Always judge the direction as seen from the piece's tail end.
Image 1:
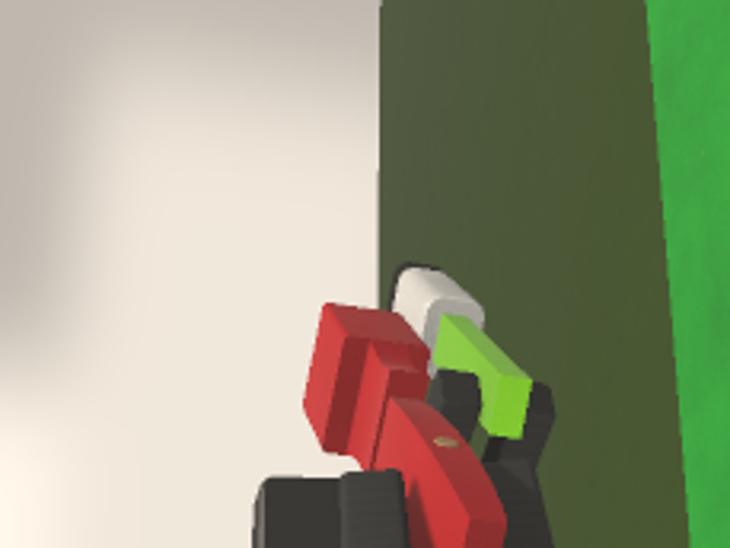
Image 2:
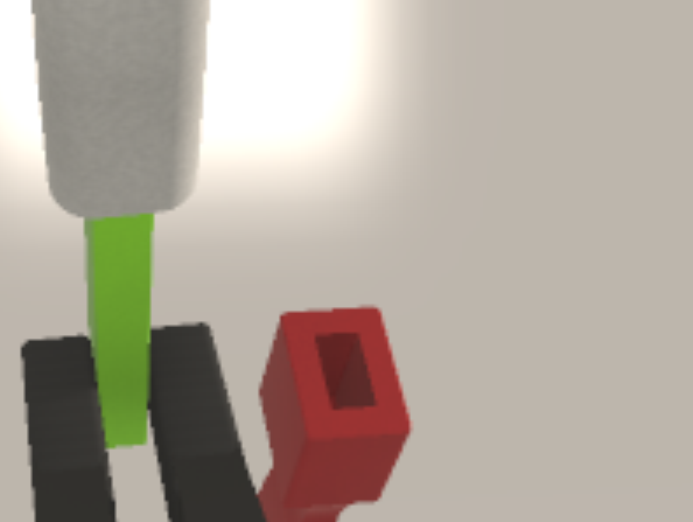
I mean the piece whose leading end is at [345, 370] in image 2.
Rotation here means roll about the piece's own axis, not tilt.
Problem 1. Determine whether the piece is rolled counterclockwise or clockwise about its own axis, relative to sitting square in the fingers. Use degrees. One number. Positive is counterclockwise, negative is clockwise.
-15.1
